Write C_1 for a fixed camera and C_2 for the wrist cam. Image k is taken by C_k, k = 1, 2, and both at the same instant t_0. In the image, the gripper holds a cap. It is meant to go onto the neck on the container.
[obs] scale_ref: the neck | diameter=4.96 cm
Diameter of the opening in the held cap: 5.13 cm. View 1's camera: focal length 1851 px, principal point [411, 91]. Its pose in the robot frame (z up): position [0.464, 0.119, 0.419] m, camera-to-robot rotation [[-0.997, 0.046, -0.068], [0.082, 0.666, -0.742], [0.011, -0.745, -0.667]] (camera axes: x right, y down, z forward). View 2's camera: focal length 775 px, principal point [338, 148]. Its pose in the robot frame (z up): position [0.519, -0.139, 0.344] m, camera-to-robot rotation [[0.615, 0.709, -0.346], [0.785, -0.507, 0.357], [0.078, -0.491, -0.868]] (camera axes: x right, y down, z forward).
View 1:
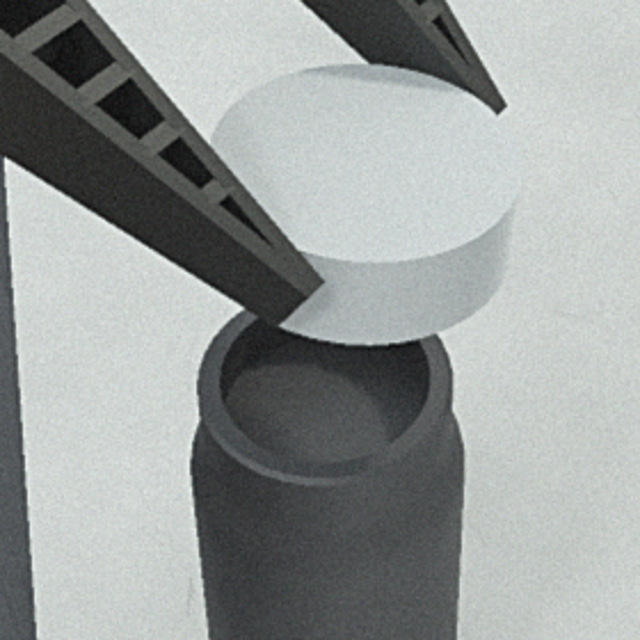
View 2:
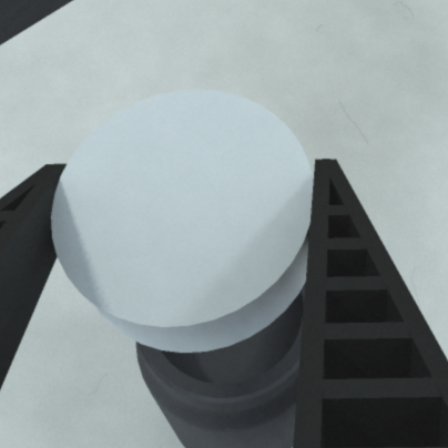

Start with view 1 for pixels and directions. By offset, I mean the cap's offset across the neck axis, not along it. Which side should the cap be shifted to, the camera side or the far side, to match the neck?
The camera side, 1.0 mm.

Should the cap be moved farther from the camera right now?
No

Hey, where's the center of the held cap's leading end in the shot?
[359, 238]

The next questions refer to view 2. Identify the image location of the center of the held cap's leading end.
[199, 234]

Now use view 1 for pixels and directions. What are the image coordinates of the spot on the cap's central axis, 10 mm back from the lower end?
[363, 195]

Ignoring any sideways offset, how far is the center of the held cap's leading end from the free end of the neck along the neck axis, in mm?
37.2 mm

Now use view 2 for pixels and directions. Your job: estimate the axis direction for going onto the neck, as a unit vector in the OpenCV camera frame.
[-0.08, 0.49, 0.87]

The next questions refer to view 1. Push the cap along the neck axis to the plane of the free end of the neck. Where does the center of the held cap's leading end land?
[361, 371]

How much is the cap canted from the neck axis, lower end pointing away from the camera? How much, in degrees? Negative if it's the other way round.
-5

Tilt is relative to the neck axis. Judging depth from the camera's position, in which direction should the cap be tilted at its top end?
Toward the camera's position

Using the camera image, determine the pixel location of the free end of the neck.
[325, 376]

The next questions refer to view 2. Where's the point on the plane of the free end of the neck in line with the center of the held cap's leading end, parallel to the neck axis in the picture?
[210, 288]

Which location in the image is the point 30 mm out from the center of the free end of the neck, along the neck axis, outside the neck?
[221, 266]

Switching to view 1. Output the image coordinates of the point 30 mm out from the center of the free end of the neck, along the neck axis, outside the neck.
[322, 270]

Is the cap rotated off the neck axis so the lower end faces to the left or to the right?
Left

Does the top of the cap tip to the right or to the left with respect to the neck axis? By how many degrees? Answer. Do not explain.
4 degrees right

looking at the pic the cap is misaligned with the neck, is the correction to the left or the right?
to the left

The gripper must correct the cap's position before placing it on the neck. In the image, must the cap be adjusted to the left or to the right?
To the left

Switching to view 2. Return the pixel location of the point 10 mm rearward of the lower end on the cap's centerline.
[191, 216]

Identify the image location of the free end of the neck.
[227, 306]
